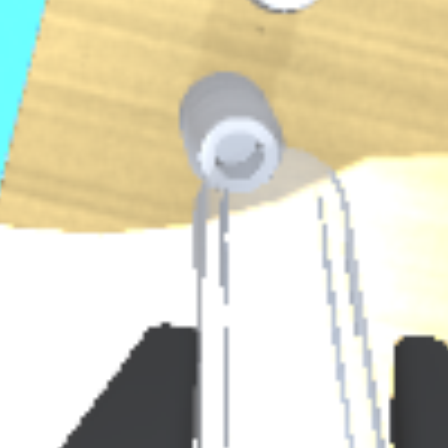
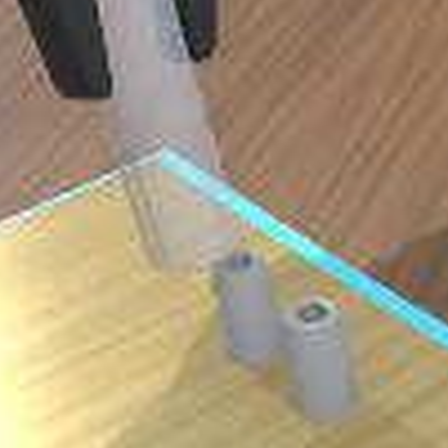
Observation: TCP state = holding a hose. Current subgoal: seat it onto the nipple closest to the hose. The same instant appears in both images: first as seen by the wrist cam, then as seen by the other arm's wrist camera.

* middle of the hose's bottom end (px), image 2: [197, 253]
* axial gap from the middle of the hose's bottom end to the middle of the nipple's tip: 1.4 mm
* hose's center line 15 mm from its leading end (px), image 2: [160, 135]
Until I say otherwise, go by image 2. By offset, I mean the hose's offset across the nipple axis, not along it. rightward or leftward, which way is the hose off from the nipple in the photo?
leftward
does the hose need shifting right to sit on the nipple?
yes
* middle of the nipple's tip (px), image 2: [238, 262]
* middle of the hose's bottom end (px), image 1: [271, 213]
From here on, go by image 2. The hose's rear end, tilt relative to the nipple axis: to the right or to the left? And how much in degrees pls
5° left
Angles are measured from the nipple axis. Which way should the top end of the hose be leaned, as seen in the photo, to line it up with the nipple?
Right
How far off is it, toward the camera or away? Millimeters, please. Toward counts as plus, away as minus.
-1.6 mm
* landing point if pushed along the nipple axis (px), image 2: [199, 262]
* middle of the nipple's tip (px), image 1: [239, 155]
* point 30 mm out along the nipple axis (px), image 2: [192, 31]
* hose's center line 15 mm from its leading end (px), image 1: [279, 319]
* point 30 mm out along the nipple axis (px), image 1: [285, 277]
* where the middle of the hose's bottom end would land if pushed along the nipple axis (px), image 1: [269, 208]
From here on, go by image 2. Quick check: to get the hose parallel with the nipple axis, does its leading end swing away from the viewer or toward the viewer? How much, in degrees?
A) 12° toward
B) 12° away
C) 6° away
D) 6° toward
B
